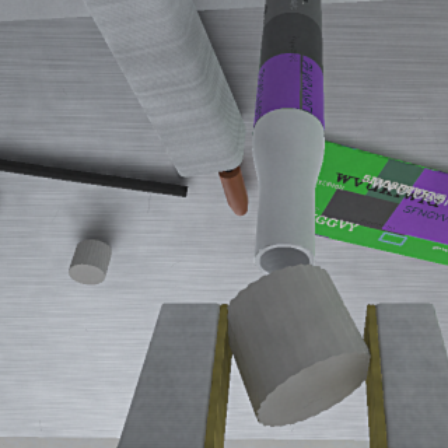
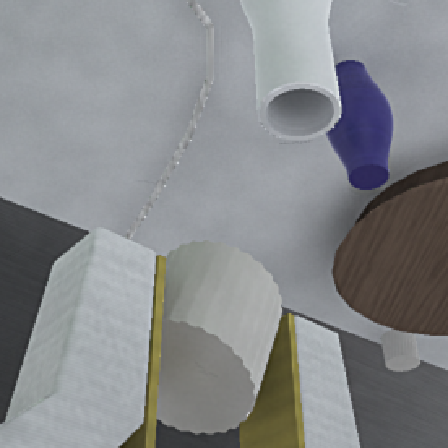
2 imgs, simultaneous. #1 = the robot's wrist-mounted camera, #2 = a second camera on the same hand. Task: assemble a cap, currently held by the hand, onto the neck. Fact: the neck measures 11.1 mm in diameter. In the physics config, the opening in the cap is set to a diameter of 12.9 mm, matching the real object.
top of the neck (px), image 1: (284, 261)
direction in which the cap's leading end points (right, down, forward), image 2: [0.28, -0.40, 0.87]
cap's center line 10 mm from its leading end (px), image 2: (192, 354)
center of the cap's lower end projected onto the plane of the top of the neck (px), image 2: (217, 177)
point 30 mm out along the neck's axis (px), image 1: (278, 435)
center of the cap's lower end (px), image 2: (218, 294)
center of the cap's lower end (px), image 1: (277, 301)
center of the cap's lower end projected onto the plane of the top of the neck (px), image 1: (281, 200)
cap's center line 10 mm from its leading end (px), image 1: (305, 365)
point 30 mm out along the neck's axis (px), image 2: (323, 326)
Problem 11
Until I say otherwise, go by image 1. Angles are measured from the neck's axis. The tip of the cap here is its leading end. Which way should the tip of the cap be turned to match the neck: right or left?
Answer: Right
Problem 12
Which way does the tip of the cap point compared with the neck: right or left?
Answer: Left
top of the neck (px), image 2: (299, 113)
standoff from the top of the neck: 18.6 mm
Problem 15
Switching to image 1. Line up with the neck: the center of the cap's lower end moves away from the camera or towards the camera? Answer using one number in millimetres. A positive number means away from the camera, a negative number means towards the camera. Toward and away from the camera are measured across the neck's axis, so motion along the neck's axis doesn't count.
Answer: +17.0
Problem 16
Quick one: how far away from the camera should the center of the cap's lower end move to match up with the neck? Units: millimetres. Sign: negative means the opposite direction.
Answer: +17.0
